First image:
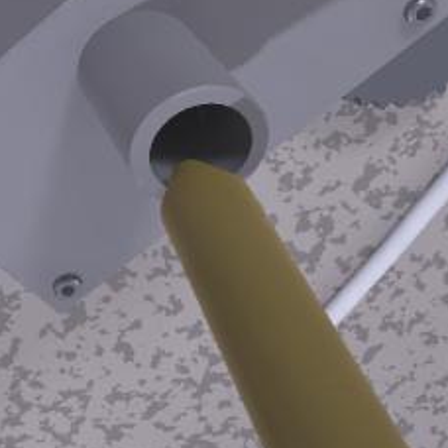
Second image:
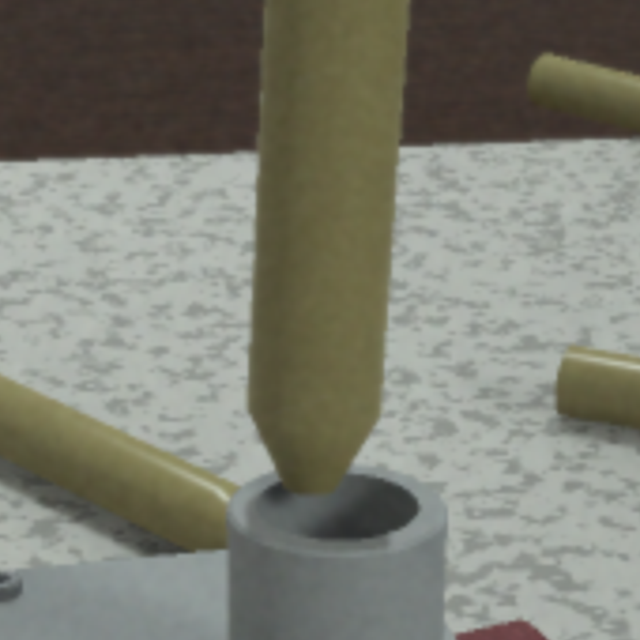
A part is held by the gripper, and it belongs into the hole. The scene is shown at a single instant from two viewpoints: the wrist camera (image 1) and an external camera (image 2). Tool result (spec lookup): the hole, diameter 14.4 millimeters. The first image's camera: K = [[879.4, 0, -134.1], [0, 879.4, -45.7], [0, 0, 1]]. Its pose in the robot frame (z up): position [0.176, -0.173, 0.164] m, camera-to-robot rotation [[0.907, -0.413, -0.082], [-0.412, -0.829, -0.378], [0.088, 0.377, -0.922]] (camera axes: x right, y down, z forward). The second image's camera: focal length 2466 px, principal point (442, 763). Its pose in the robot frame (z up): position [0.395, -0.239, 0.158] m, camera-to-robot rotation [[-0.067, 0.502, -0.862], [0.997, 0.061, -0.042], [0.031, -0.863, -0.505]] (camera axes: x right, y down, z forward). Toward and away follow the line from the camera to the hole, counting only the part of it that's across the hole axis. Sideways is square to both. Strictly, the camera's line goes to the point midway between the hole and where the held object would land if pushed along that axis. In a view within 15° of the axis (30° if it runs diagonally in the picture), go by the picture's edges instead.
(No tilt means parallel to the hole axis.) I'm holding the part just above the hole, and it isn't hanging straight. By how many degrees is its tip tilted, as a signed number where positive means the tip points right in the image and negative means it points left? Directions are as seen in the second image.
-3°
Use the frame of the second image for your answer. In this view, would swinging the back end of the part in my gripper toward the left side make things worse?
No
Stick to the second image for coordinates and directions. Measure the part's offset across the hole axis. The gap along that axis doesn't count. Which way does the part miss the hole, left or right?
left
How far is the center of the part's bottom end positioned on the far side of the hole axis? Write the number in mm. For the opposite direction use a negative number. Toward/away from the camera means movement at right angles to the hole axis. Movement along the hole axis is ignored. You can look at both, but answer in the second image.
3.0
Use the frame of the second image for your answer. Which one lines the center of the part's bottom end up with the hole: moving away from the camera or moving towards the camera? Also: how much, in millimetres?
Towards, 3.0 mm
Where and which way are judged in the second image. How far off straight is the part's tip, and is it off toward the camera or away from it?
5°, toward the camera
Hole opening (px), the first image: (200, 149)
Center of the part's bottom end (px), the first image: (188, 173)
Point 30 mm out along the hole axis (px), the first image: (326, 315)
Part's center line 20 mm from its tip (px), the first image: (244, 279)
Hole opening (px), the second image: (337, 505)
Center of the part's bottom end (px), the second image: (309, 487)
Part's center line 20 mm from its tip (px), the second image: (322, 264)
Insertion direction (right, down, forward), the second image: [-0.03, 0.86, 0.50]
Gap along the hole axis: 0.4 mm
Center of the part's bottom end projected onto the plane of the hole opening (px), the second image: (309, 491)
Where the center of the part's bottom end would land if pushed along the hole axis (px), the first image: (187, 171)
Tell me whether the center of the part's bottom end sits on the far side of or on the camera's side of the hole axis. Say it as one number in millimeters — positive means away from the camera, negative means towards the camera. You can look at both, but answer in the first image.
2.1
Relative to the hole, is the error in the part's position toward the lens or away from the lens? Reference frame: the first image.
Away from the lens
